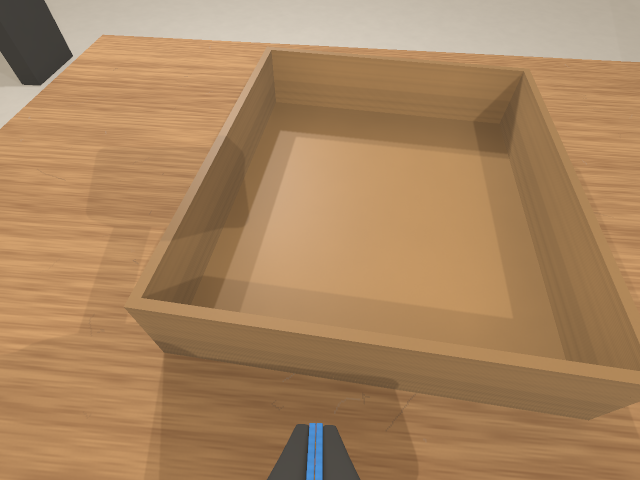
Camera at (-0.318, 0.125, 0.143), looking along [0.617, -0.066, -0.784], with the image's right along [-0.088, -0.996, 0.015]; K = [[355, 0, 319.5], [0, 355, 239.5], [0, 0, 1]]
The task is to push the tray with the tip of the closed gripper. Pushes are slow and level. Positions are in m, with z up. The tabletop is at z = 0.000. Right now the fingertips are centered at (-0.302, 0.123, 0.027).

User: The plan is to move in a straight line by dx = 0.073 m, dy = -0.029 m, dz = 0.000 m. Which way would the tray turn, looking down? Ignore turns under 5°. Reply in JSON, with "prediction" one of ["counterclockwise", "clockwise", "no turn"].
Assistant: {"prediction": "no turn"}
